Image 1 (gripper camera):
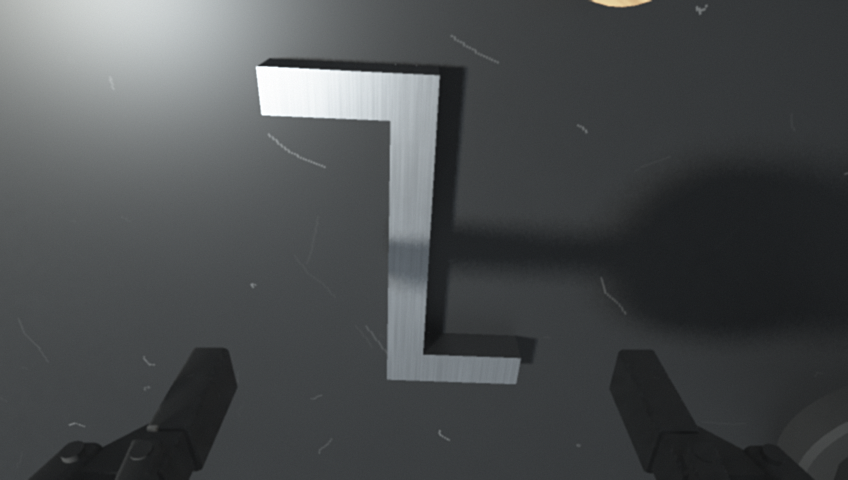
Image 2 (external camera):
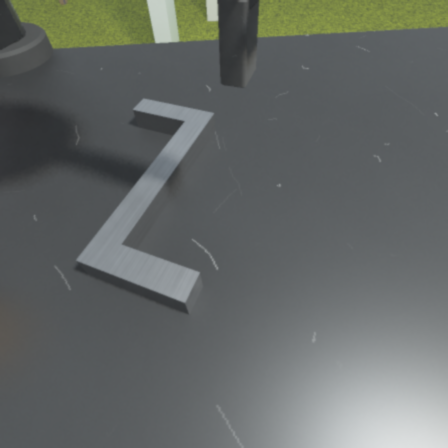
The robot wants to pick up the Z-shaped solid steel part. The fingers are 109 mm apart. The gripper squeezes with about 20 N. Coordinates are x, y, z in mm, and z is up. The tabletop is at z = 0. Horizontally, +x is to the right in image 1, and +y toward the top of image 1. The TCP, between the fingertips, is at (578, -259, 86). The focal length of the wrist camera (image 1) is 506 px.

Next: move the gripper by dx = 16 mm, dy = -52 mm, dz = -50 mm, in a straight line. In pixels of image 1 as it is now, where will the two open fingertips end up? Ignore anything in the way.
(334, 375) and (590, 376)

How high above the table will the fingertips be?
36 mm

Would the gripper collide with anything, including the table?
No.

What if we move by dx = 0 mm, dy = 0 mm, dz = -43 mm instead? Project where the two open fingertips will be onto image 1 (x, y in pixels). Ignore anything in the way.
(272, 284) and (574, 285)

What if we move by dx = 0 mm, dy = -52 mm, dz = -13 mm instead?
(272, 450) and (575, 451)
